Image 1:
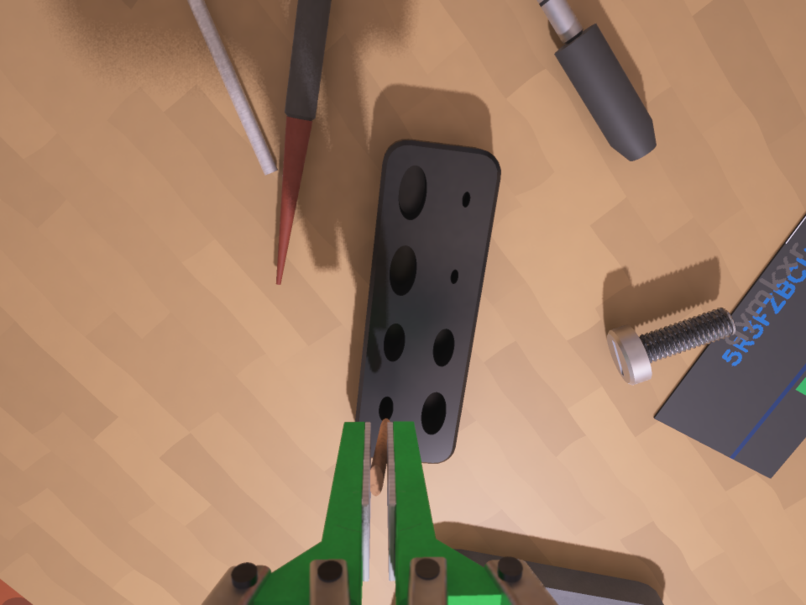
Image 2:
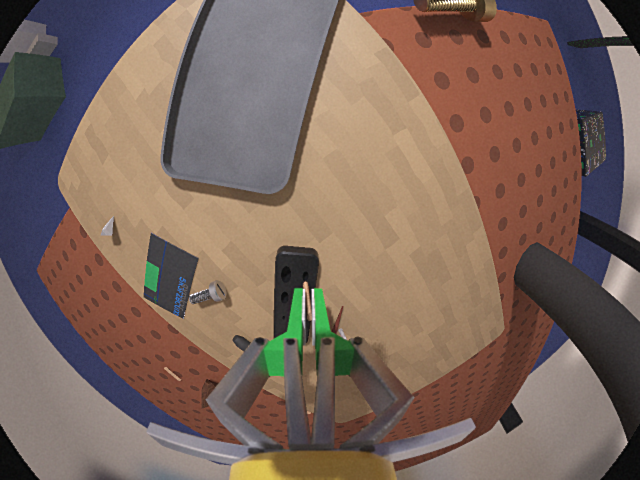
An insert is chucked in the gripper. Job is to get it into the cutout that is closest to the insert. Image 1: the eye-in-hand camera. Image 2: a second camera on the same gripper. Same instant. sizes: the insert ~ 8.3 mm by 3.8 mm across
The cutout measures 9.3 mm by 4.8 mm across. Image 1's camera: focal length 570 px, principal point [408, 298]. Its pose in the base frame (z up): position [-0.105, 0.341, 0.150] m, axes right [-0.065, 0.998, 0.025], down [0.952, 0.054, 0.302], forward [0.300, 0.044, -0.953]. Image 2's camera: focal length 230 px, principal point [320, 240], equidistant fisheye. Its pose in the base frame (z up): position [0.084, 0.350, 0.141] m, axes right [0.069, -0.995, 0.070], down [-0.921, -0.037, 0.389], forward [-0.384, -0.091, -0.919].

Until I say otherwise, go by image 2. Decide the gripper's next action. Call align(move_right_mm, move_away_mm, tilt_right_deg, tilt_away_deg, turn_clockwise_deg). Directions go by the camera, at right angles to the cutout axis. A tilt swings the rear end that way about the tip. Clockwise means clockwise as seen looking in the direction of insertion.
align(0.1, 0.1, -4, -8, 6)

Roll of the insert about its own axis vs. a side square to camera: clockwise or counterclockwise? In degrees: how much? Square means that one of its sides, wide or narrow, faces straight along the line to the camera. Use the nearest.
5° clockwise
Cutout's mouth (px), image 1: [386, 409]
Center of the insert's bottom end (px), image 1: [385, 431]
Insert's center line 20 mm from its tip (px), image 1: [379, 460]
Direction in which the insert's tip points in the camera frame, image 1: [0.04, -0.17, 0.99]
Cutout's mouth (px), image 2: [305, 276]
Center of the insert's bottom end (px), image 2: [305, 285]
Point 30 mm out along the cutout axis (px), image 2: [306, 298]
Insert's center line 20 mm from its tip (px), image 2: [308, 304]
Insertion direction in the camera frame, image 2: [-0.07, -0.39, 0.92]
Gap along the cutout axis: 14 mm
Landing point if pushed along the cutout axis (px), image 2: [305, 276]
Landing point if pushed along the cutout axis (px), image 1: [386, 409]
